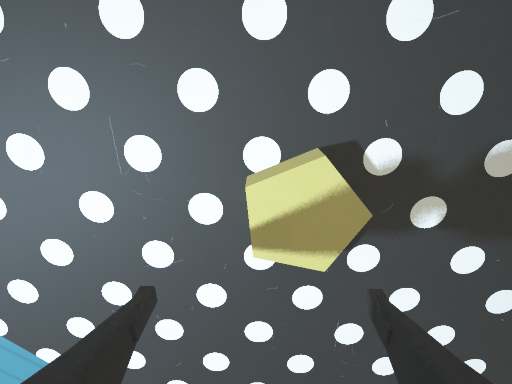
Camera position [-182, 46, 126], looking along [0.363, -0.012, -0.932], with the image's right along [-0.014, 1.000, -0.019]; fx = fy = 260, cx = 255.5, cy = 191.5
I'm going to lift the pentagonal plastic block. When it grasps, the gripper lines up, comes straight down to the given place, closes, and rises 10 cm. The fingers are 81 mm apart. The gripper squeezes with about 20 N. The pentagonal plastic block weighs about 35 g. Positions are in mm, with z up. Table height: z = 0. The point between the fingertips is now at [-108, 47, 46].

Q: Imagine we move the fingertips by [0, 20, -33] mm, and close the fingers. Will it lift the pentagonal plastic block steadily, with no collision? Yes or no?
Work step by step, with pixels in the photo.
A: Open fingertips: [219, 247] and [379, 249]
Their height above the table: 13 mm
Way in: clear.
The fingers overlap it by 3 mm from their tips.
They meet a corner or a slope.
That's too steep for friction to hold.
Answer: No

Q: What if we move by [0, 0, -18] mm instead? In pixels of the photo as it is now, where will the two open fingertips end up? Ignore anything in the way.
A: [171, 265] and [350, 267]

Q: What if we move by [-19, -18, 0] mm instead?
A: [102, 252] and [323, 255]

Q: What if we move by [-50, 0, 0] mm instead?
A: [137, 172] and [390, 174]

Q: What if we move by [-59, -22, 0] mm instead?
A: [65, 142] and [325, 143]

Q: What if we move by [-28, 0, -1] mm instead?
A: [147, 230] and [377, 232]

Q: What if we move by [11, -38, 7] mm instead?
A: [55, 327] and [266, 330]
